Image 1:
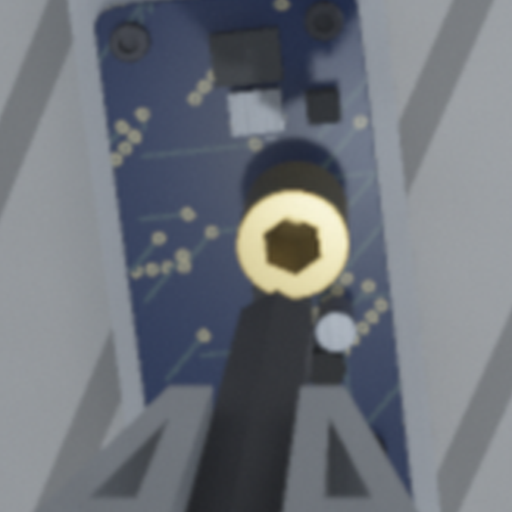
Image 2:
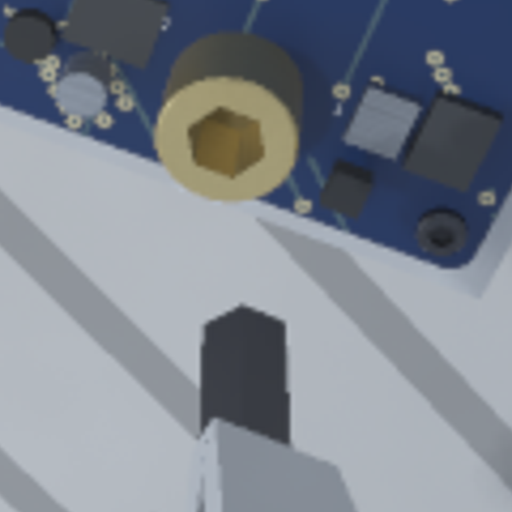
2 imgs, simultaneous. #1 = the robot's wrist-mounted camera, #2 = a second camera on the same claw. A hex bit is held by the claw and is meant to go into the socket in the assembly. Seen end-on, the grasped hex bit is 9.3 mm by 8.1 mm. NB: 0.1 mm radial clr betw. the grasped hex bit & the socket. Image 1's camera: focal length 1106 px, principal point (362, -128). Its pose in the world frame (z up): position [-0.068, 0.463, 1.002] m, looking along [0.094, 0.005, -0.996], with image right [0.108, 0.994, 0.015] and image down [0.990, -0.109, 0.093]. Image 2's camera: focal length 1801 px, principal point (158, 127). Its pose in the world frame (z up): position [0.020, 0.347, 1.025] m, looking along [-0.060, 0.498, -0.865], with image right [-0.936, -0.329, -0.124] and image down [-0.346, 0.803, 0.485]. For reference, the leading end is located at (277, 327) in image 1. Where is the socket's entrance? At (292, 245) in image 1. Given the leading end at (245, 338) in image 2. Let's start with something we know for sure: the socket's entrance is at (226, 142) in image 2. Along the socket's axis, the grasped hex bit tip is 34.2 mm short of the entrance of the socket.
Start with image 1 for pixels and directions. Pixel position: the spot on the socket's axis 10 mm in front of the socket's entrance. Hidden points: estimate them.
(289, 276)

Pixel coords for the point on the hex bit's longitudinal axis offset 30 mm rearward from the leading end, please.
(250, 469)

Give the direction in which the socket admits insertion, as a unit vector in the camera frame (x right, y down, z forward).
[-0.02, -0.09, 1.00]

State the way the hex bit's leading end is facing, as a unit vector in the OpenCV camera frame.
[0.00, 0.00, 1.00]

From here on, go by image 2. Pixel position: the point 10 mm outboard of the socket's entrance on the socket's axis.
(217, 188)

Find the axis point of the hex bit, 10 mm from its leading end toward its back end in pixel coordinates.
(245, 404)

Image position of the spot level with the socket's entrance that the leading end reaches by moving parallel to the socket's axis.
(269, 163)

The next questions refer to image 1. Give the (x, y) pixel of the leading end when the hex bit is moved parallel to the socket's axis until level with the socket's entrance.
(291, 208)

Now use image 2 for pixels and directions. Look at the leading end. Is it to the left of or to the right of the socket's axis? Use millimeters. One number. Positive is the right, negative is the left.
5.3

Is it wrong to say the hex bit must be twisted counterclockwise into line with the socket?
No
